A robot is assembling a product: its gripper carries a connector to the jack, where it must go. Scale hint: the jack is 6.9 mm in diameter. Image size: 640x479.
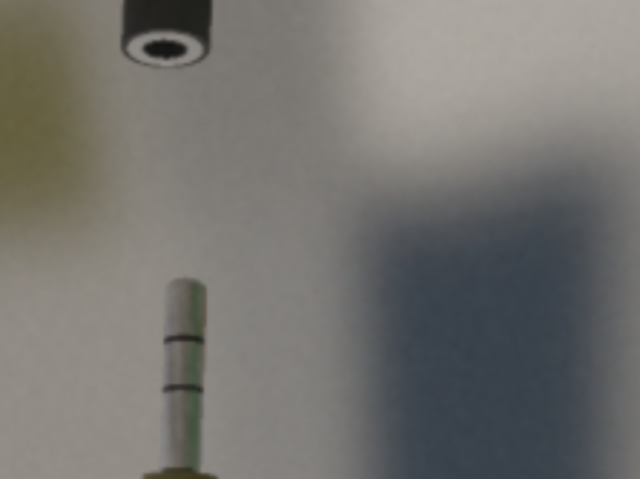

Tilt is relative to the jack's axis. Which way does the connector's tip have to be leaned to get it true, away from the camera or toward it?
Toward
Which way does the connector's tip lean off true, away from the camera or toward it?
Away
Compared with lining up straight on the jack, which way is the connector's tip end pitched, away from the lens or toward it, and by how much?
Away from the lens, 5°
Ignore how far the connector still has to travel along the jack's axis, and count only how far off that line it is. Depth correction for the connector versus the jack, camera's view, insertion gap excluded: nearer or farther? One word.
nearer
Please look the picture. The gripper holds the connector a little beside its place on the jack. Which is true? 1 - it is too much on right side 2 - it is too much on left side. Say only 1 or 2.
1
